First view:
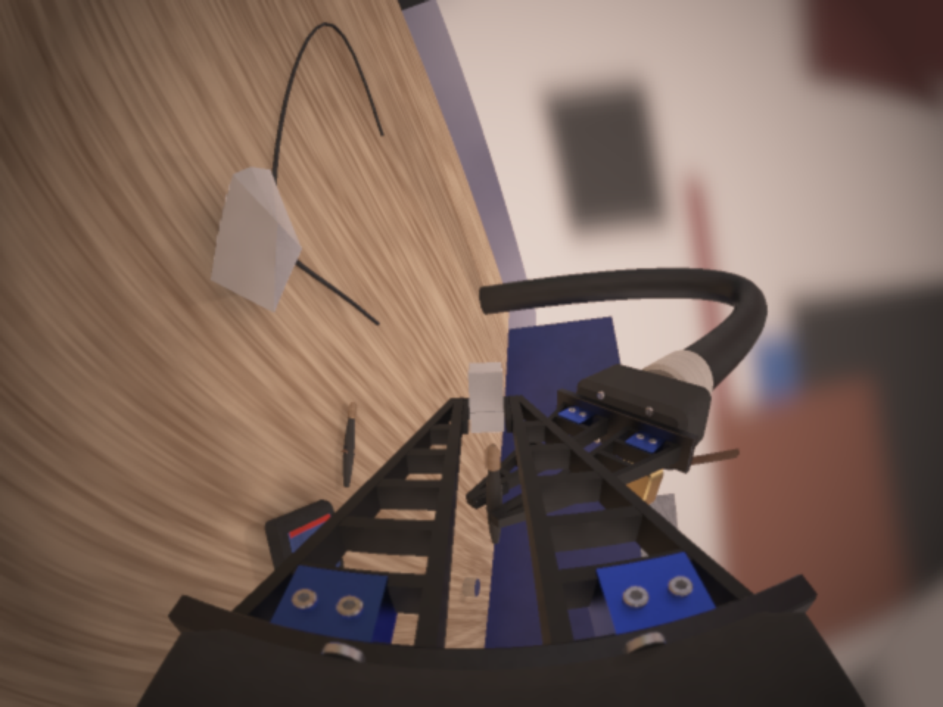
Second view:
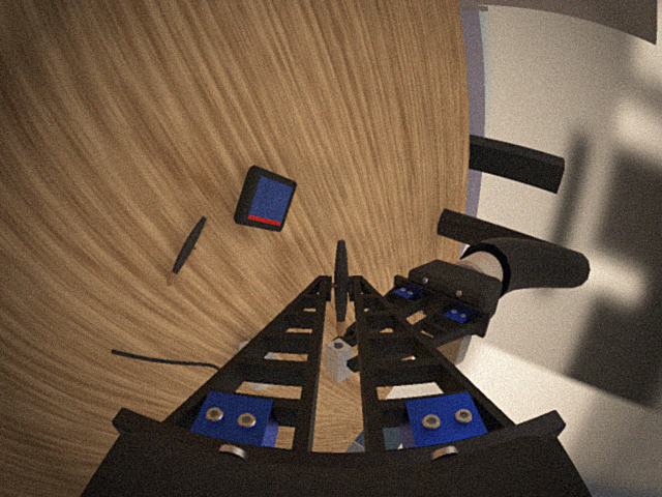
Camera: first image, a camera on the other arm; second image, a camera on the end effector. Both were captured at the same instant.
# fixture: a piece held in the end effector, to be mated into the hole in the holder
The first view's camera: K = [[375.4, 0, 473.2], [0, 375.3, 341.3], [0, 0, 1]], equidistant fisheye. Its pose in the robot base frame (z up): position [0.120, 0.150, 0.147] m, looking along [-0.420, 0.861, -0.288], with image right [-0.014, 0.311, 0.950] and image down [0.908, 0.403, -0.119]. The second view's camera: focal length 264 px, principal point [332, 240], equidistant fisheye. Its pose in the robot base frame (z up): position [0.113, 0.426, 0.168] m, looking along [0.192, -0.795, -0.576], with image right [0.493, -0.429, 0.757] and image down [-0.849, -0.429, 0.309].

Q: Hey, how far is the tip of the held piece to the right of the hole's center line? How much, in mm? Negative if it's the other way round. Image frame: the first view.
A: 2

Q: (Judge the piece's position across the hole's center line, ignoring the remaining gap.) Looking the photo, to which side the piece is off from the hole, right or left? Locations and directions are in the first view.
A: Right

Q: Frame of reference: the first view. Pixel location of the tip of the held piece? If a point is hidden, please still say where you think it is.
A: [492, 445]

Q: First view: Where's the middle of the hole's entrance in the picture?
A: [487, 426]

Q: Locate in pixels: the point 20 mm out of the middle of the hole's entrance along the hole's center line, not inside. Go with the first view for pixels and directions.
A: [488, 469]

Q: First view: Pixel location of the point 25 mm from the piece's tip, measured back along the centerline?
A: [494, 494]

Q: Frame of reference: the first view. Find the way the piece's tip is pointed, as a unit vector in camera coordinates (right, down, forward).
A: [-0.05, -0.96, -0.27]

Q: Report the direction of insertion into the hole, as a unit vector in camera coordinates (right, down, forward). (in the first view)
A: [-0.05, -0.96, -0.27]

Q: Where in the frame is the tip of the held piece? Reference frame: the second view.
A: [340, 335]

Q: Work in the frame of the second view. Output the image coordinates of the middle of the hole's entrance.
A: [338, 345]

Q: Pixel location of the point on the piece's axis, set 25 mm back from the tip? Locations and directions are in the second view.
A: [341, 295]

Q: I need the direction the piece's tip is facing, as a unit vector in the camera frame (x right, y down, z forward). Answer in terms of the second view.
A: [0.01, 0.96, 0.27]

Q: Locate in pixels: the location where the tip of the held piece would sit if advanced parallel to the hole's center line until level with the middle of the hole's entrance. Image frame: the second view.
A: [340, 347]

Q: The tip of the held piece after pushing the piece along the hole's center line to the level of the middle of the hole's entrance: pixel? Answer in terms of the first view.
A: [492, 426]

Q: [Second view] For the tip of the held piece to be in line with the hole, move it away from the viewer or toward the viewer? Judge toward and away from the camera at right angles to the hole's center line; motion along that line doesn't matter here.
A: away

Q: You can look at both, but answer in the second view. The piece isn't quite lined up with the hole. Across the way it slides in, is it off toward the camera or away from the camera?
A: toward
